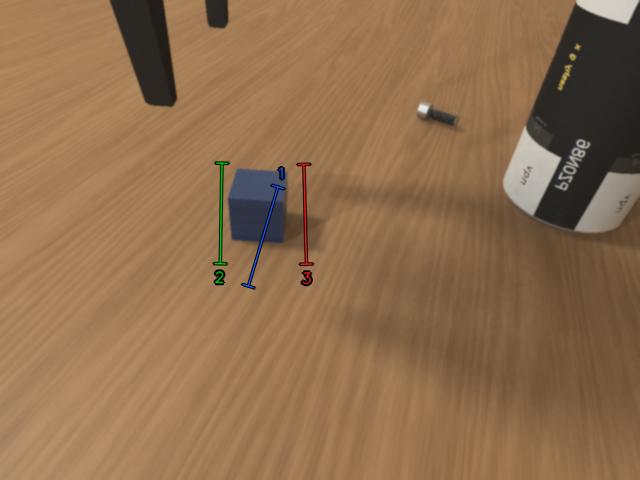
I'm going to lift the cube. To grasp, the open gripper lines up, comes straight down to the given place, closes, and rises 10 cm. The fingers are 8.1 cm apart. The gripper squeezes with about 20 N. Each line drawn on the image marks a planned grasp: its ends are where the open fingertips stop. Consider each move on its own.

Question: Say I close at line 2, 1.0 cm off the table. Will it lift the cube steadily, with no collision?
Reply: No.

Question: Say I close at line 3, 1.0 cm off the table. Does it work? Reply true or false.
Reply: false
